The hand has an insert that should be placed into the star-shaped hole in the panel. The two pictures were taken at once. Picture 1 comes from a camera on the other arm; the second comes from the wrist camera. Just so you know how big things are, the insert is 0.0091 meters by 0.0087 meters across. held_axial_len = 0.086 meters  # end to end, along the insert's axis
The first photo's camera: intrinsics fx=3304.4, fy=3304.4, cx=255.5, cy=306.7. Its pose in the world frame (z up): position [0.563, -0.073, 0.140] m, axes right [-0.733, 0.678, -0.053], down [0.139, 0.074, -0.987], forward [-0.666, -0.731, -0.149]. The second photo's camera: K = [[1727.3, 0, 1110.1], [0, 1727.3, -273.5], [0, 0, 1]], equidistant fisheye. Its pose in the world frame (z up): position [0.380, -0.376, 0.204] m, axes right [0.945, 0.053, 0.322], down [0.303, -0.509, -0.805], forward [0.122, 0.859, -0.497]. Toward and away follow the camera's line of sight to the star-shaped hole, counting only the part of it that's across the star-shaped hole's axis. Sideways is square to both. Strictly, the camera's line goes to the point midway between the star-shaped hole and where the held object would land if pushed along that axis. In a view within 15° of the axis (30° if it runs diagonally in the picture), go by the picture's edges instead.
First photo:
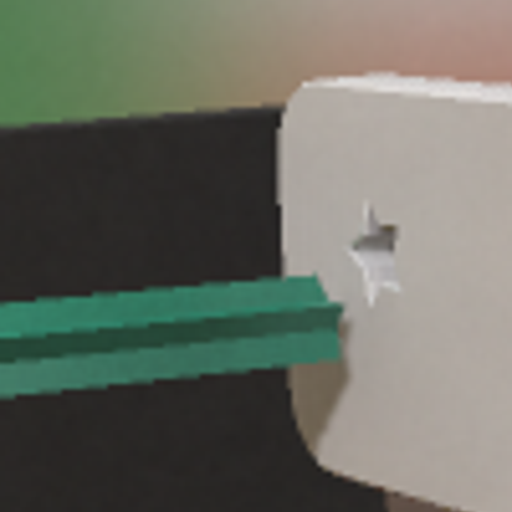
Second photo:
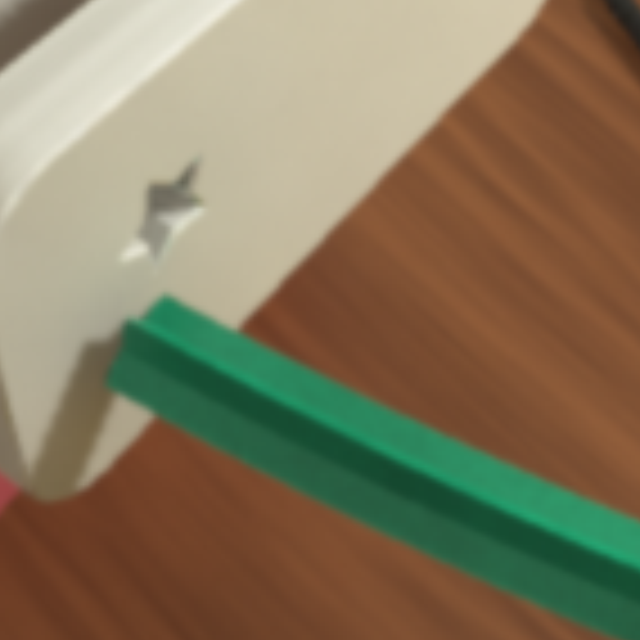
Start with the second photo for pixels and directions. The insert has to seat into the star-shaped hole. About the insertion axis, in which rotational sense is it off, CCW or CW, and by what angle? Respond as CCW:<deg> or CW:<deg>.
CW:8
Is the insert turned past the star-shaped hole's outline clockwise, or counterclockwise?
clockwise
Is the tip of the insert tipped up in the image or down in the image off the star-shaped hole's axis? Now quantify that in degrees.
6 degrees down
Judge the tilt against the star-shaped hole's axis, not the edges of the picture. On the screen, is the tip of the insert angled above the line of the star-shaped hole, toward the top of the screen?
No
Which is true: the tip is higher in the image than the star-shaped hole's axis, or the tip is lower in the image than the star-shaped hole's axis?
lower
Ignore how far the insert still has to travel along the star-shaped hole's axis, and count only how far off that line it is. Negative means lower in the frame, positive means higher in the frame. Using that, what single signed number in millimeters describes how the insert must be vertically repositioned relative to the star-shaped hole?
+9.8 mm
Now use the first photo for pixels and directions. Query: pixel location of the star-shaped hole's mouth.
[375, 254]
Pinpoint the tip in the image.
[325, 322]
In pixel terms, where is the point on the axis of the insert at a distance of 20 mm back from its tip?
[156, 339]
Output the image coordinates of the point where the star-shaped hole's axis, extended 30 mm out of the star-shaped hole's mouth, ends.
[99, 289]
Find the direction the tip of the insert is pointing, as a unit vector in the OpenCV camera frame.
[0.83, -0.08, 0.55]
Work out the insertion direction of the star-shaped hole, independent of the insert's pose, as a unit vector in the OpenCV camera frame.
[0.88, -0.12, 0.46]
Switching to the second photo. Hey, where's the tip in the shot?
[133, 344]
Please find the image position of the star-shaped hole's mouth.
[167, 215]
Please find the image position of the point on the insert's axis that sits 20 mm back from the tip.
[356, 462]
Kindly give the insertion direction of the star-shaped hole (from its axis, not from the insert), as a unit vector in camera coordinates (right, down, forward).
[-0.90, -0.42, 0.10]
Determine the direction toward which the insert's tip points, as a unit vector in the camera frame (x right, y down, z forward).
[-0.94, -0.34, 0.03]
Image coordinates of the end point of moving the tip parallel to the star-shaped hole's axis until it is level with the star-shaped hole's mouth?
[114, 331]
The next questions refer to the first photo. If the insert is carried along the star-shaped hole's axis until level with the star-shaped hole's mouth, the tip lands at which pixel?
[342, 319]
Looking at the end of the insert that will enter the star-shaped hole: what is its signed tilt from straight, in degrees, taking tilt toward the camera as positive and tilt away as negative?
-6°
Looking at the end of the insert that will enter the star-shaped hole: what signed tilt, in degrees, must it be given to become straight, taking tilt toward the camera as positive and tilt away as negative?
6°
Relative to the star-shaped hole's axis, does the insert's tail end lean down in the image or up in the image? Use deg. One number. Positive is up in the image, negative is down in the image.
+2
